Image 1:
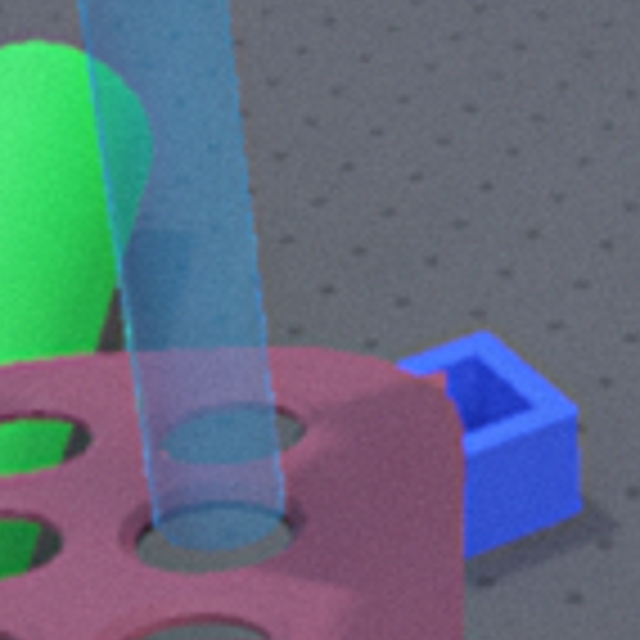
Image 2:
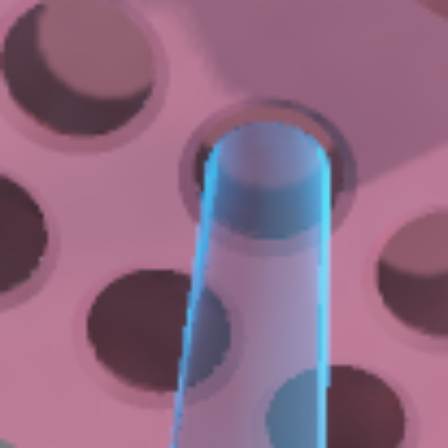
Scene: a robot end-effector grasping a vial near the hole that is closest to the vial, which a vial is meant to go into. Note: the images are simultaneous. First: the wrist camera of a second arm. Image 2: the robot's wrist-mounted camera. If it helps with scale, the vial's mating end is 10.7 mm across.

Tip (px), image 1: (220, 522)
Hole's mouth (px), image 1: (212, 526)
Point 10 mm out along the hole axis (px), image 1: (197, 418)
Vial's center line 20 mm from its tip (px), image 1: (192, 299)
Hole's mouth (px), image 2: (268, 179)
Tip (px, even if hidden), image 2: (268, 171)
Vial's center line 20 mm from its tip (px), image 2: (260, 286)
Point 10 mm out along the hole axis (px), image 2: (264, 234)
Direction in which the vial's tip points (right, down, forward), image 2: [-0.03, -0.46, 0.89]
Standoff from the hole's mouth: 0 mm
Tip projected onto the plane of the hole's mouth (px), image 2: (268, 170)
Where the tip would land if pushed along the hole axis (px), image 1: (221, 524)

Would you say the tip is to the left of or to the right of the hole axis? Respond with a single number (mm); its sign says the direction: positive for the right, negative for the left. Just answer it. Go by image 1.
1

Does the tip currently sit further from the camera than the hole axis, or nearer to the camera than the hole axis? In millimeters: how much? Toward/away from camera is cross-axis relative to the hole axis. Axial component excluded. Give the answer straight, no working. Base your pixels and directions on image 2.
1 mm nearer

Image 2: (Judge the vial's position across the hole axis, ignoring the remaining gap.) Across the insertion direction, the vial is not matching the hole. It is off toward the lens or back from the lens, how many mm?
Toward the lens, 1 mm.
